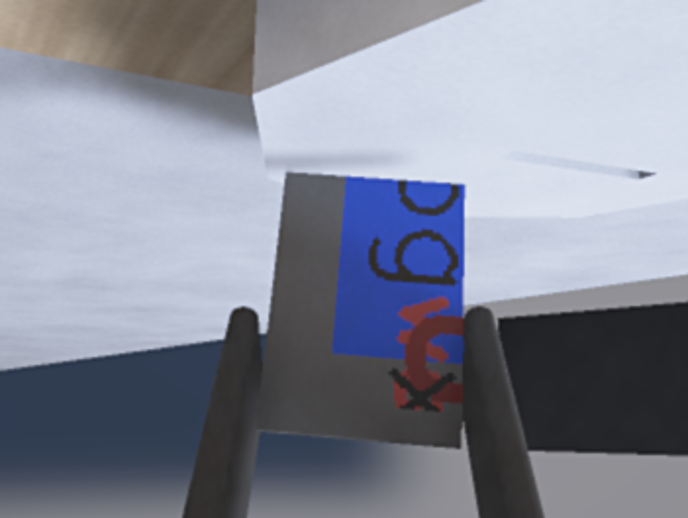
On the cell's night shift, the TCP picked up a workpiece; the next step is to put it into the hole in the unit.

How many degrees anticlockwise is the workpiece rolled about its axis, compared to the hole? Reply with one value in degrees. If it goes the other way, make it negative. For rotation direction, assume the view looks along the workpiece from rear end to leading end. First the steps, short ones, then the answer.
Across its leading end, its midline runs from (286, 173) to (464, 185)
Matched to the hole, that would run from (291, 161) to (450, 196)
So it's rolled about 26° anticlockwise
Answer: 26
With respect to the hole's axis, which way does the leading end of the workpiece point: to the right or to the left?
right
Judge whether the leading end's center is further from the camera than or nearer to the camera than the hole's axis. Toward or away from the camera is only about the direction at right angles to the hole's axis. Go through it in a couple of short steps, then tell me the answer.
Leading end at (374, 179), hole at (581, 166)
Gap along the axis ≈ 3.2 mm
Pushed straight in, it lands at (374, 157)
Its miss has a component of 21.5 px nearer to the camera
Scale that way ≈ 2.18 px/mm
Offset = 21.5 / 2.18 = 9.9 mm
Answer: nearer
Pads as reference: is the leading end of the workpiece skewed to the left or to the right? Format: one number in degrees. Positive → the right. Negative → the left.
4
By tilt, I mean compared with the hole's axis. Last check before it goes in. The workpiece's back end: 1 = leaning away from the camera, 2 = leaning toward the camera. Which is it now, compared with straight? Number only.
2
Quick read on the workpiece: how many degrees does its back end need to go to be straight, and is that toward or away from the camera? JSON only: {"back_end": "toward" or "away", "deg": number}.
{"back_end": "away", "deg": 2}
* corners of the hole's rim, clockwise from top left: (499, 158), (515, 150), (657, 173), (639, 179)
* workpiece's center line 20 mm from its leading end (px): (364, 333)
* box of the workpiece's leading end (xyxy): [285, 171, 465, 188]
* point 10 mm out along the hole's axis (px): (590, 236)
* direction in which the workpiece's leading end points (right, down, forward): [0.08, -0.91, 0.41]
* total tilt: 5 degrees
